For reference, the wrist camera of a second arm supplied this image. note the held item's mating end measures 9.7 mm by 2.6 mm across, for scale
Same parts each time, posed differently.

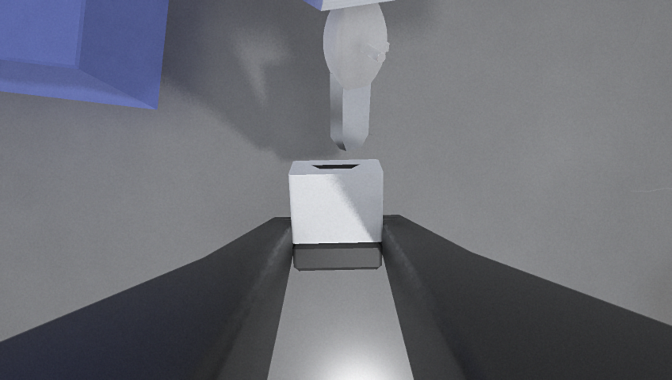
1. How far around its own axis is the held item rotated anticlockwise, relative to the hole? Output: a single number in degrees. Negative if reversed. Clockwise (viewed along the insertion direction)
27
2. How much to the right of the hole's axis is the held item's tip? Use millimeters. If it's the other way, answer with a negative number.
4
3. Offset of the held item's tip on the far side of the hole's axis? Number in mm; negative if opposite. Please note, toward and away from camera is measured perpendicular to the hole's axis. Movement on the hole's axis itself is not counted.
0
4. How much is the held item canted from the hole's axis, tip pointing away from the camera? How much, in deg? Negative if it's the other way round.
20
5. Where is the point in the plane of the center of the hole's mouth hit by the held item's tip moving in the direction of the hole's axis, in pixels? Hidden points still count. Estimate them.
(352, 166)

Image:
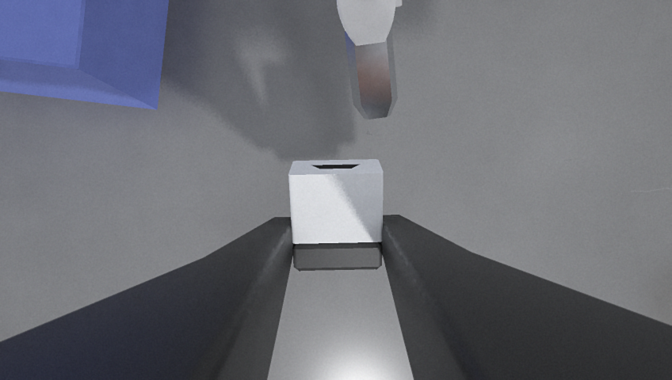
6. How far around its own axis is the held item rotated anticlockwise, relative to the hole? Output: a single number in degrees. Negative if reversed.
0
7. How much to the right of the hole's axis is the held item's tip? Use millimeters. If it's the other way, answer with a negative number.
9
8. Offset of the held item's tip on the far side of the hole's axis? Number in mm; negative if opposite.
-3
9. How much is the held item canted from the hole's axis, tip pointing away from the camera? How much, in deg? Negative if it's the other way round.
1
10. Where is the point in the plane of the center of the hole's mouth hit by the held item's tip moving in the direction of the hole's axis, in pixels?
(377, 169)

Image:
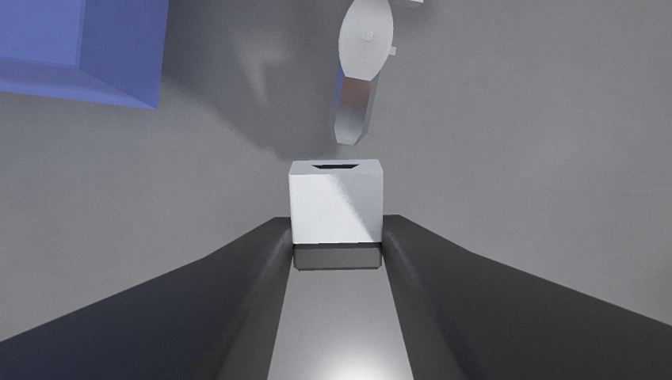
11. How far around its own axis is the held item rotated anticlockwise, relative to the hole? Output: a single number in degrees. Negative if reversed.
0
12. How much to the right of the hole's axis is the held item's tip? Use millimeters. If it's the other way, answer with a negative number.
2
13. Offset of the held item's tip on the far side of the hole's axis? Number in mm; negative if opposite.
5
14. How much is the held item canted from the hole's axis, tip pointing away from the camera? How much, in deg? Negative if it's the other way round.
0
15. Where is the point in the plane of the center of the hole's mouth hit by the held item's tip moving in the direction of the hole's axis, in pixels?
(345, 161)

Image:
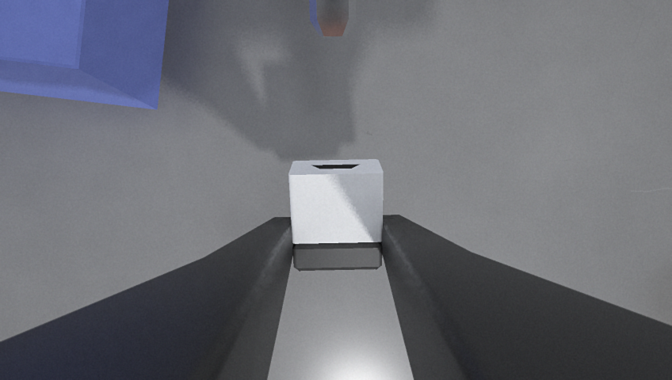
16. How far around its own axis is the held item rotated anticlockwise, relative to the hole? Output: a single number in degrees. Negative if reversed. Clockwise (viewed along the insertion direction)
0
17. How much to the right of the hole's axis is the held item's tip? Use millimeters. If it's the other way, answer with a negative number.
0
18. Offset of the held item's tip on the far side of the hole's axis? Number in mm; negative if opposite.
0
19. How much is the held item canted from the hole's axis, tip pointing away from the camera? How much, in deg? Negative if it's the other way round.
0
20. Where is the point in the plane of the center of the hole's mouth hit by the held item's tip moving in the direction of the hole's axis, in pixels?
(335, 166)

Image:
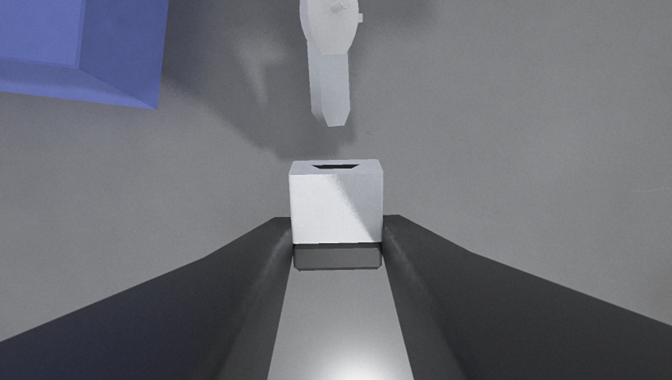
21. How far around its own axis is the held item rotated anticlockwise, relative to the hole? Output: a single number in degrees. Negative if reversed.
20
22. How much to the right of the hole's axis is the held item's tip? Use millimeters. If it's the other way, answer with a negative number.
0
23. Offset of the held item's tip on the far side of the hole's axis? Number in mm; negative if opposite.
0
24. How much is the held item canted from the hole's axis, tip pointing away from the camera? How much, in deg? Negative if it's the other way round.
-3
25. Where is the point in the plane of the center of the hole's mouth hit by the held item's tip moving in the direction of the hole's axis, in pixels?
(335, 166)

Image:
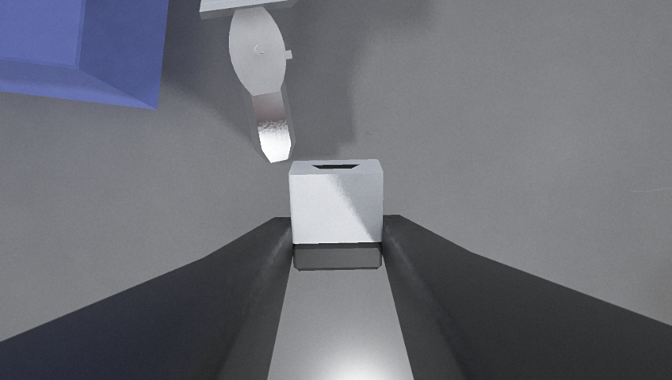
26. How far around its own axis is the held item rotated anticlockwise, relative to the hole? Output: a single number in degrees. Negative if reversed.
14
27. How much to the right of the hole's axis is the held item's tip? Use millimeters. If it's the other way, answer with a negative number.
-13
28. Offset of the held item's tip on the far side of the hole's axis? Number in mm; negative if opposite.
1
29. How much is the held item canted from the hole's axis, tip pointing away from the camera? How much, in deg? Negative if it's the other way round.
-2
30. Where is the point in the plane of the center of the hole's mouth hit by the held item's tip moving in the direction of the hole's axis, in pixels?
(279, 167)

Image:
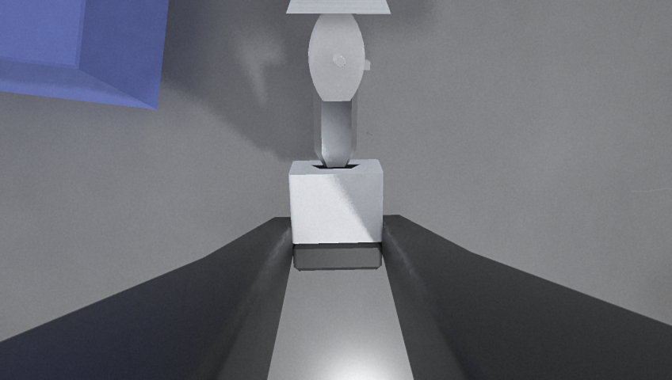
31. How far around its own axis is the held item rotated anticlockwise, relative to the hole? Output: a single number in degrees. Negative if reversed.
5
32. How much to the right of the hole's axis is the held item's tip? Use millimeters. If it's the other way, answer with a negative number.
0
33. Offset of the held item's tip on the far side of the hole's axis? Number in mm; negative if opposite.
0
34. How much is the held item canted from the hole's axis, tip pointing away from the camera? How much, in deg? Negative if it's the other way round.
5
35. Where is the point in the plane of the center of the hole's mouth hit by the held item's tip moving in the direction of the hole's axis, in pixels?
(335, 167)

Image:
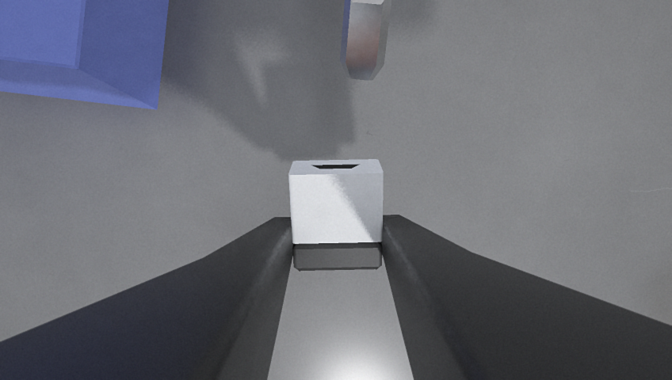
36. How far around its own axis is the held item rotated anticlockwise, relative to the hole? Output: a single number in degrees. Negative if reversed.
-8
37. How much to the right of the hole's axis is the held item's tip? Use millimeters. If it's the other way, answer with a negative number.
6
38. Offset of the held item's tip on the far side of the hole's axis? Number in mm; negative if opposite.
1
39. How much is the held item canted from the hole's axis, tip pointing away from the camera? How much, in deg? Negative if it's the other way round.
4
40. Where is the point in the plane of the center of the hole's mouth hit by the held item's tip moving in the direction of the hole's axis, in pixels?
(360, 165)
